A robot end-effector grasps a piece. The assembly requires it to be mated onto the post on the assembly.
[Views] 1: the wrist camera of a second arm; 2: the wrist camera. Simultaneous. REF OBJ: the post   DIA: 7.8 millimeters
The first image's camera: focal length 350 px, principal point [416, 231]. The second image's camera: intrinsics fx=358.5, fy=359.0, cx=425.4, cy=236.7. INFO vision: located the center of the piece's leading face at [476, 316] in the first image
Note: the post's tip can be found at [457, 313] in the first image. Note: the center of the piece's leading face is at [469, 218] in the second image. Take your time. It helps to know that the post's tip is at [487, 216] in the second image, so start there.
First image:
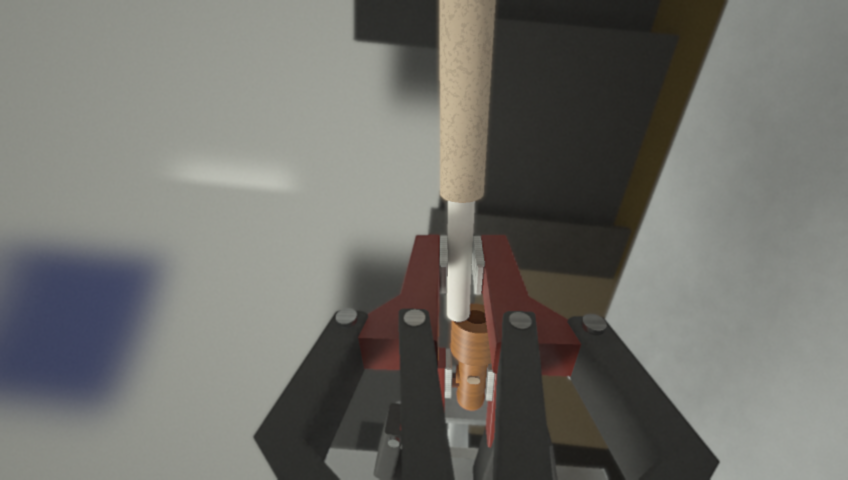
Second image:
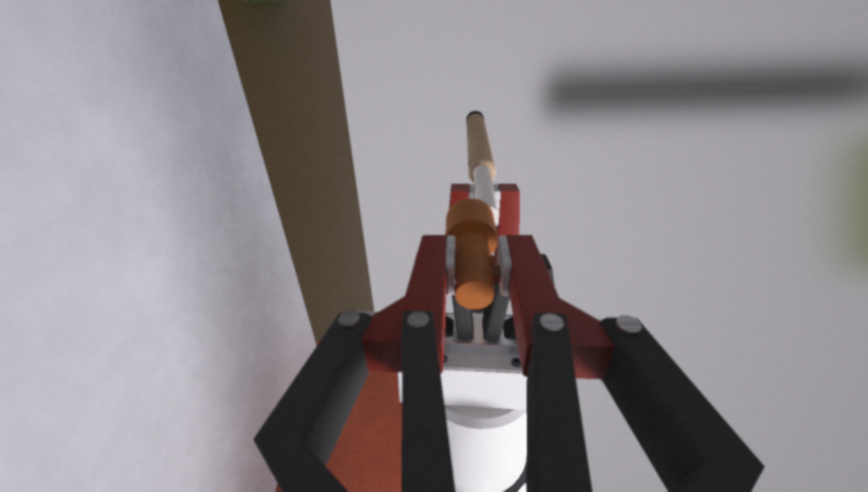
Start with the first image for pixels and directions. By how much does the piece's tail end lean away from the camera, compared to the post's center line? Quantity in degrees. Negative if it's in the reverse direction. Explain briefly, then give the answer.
Leading end at [476, 316]
30 mm back along its center line: [471, 382]
If it were straight, that would be at [472, 377]
The difference has a component of 5.4 px towards the camera
At about 2.18 px/mm, that's 5.4 / 2.18 = 2.5 mm
Its tail end leans asin(2.5 / 30) = 5° that way, so its leading end points away from the camera
Answer: -5

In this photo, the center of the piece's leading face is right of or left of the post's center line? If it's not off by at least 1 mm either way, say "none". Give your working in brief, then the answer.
Leading end at [476, 316], post at [457, 313]
Gap along the axis ≈ 0.8 mm
Pushed straight on, it lands at [476, 315]
Its miss has a component of 18.6 px right
Scale that way ≈ 2.94 px/mm
Offset = 18.6 / 2.94 = 6.3 mm
Answer: right

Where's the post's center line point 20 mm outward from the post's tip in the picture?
[456, 355]

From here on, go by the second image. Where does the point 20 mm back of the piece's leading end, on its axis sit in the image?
[471, 253]

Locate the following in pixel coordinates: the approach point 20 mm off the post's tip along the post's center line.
[491, 246]

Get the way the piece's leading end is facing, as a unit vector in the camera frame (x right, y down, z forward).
[0.07, -0.57, 0.82]

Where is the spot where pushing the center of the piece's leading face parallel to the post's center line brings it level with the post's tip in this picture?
[469, 217]

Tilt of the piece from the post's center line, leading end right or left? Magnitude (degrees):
1° left
